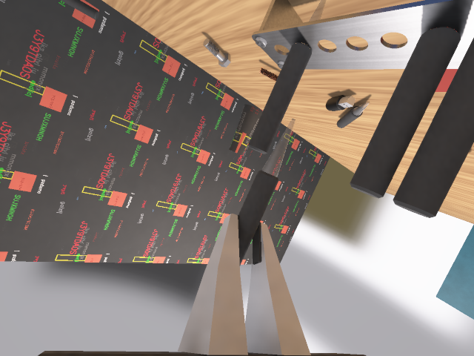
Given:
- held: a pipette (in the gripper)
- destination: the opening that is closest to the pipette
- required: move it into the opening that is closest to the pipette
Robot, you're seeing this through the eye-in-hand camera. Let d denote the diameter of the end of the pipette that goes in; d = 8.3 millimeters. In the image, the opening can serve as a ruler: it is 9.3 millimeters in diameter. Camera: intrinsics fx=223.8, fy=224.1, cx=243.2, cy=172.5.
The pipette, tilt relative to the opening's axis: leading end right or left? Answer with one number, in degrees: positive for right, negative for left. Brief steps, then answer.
Leading end at (293, 119)
50 mm back along its center line: (251, 213)
If it were straight, that would be at (251, 212)
The difference has a component of 0.2 px right
At about 2.03 px/mm, that's 0.2 / 2.03 = 0.1 mm
Its rear end leans asin(0.1 / 50) = 0° that way
Answer: 0

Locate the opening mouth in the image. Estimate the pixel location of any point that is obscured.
(326, 46)

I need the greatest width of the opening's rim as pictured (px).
20

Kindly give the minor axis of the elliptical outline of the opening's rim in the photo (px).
12

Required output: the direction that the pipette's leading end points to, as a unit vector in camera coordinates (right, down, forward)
[0.40, -0.91, -0.06]

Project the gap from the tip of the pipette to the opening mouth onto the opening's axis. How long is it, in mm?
37.0 mm

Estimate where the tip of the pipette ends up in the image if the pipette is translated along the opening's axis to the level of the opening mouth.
(326, 46)
